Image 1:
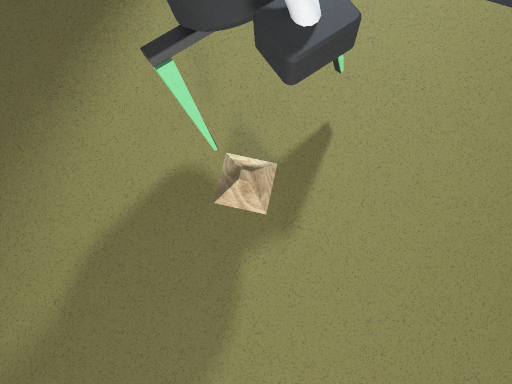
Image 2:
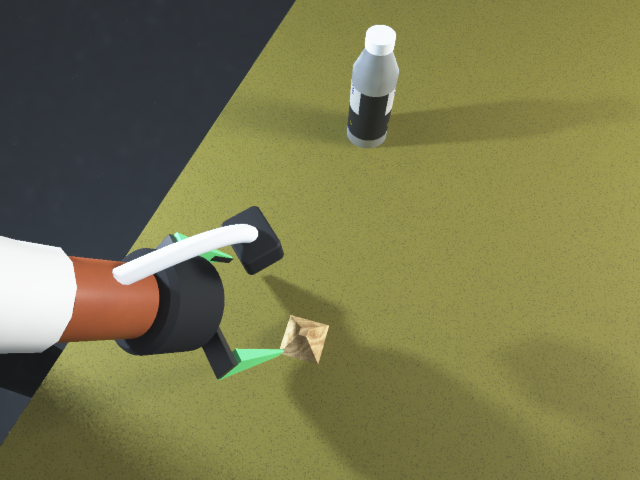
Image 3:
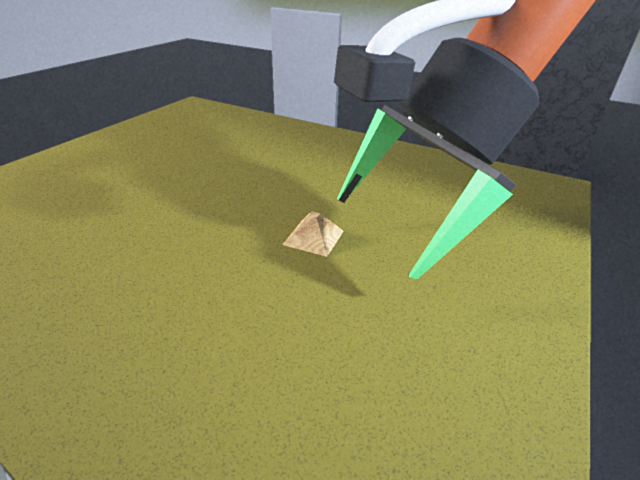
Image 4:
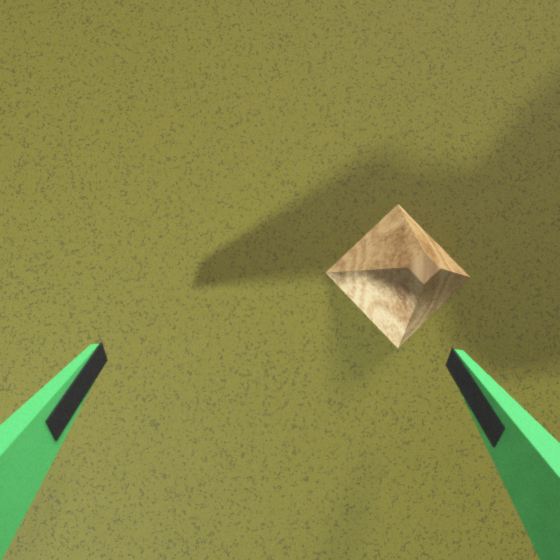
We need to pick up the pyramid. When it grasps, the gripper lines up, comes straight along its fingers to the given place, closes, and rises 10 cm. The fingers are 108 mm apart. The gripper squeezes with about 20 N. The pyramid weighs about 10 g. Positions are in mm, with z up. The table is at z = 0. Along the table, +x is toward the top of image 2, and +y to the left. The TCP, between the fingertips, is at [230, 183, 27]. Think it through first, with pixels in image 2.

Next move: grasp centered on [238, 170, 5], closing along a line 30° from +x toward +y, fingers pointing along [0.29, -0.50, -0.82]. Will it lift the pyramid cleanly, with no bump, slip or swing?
Open fingertips: [247, 263] and [295, 349]
Their height above the table: 5 mm
Way in: a finger hits the pyramid at [296, 347].
Answer: No.
